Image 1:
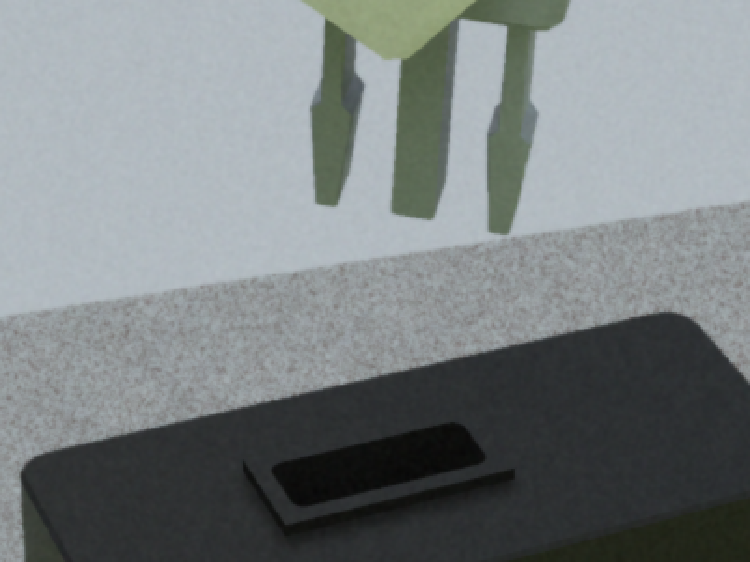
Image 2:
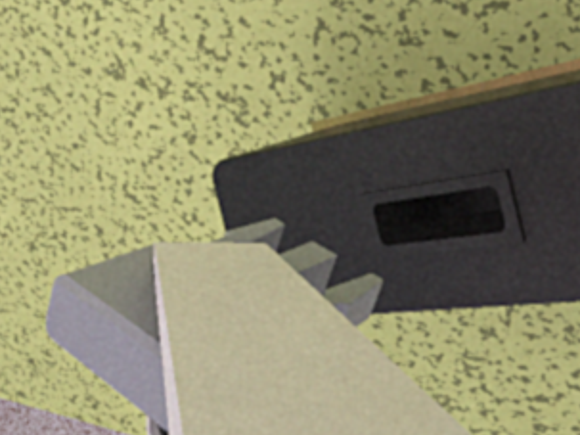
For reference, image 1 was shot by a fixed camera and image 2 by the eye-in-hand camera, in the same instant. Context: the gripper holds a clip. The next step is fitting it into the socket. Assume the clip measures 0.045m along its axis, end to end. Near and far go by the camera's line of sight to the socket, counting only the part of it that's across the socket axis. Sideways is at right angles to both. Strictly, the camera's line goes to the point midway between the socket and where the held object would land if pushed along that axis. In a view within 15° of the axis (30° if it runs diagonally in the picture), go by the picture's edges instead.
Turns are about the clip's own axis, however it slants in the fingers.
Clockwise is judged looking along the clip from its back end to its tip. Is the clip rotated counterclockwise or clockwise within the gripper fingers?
Clockwise
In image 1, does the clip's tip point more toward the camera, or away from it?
Away
